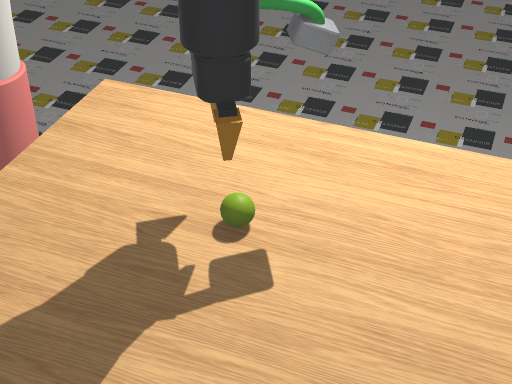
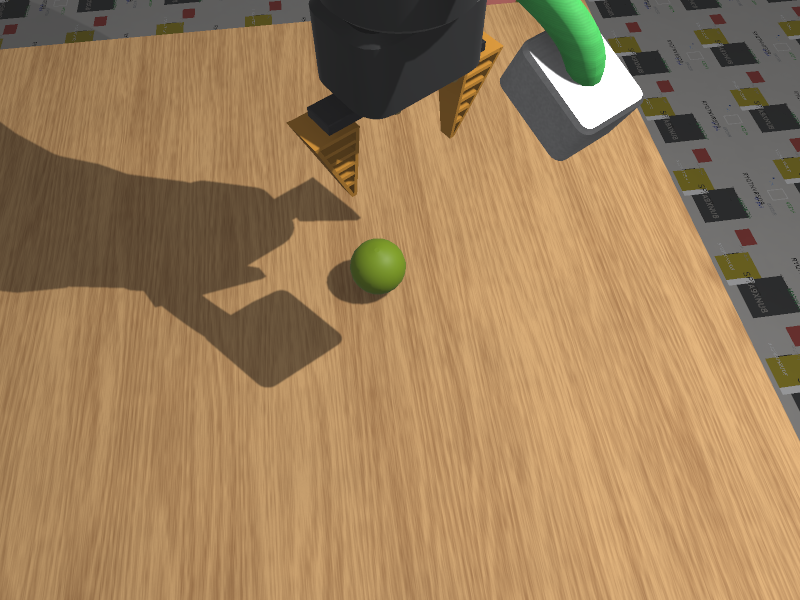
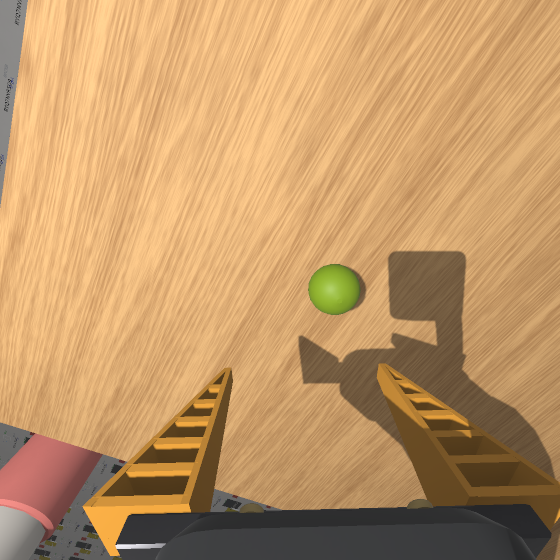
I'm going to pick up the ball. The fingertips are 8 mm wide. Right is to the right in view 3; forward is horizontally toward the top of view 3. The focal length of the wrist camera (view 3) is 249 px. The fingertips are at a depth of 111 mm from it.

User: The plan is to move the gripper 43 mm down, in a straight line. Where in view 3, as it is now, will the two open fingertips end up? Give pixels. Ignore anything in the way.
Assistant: [244, 322] and [351, 319]

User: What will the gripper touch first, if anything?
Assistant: Nothing

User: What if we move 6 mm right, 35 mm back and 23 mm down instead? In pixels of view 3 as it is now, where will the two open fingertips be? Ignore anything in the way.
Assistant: [254, 392] and [365, 389]

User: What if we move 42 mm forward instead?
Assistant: [224, 289] and [394, 284]

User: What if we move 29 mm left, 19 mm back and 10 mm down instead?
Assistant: [181, 390] and [309, 387]

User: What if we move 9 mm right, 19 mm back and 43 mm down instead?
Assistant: [260, 348] and [362, 345]

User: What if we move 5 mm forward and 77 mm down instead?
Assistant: [249, 292] and [339, 289]

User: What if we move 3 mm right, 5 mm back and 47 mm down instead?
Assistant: [250, 326] and [354, 323]

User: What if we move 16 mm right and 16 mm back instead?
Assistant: [268, 401] and [406, 397]
